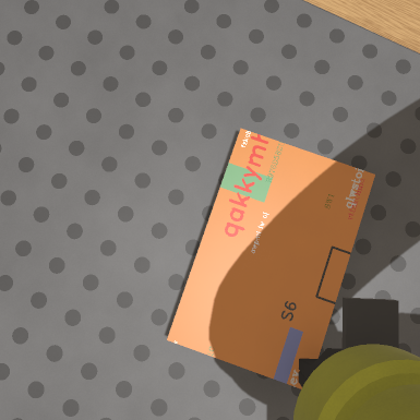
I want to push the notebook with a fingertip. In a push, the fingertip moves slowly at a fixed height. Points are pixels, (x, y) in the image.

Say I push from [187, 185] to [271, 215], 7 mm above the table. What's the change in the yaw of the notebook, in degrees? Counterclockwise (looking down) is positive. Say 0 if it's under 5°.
-21
